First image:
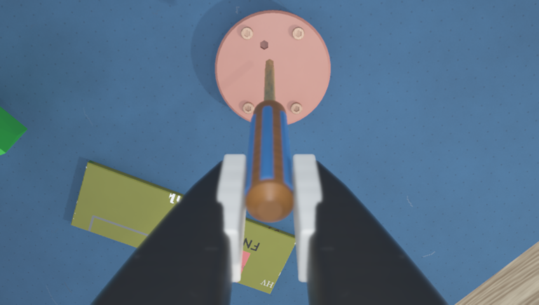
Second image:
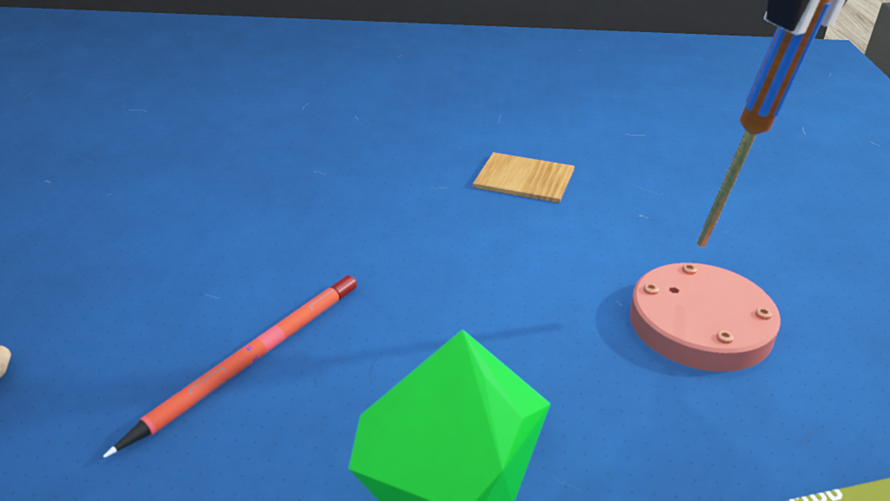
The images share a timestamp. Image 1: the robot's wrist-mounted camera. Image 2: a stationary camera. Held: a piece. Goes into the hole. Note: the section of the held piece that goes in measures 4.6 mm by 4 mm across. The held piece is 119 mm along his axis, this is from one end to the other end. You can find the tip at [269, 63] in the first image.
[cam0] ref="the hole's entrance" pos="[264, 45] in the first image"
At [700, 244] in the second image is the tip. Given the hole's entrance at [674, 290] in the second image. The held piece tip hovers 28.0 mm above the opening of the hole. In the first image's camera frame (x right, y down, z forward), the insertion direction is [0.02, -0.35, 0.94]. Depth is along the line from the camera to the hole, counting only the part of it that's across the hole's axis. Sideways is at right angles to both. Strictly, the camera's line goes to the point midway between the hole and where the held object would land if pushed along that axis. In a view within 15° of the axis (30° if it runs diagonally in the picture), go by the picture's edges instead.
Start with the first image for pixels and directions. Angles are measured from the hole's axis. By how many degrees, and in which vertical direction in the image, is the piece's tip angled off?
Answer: 9° up

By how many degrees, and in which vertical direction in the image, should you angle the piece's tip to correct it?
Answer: 9° down

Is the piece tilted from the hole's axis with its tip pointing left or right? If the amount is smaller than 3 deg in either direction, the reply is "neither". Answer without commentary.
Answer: neither

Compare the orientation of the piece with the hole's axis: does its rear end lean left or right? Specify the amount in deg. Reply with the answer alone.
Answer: 1 deg right

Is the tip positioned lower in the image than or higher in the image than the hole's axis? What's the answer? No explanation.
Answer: Lower

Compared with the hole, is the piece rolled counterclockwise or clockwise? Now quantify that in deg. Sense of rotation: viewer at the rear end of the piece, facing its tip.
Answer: Hard to tell from this view: somewhere between 13 deg clockwise and 16 deg counterclockwise. A closer look or another angle would help.
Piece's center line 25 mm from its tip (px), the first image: [269, 80]
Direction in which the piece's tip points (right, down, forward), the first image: [0.00, -0.49, 0.87]
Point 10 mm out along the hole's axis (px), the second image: [678, 273]
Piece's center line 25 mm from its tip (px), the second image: [720, 200]
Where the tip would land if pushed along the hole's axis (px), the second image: [688, 293]
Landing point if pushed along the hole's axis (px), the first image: [270, 55]
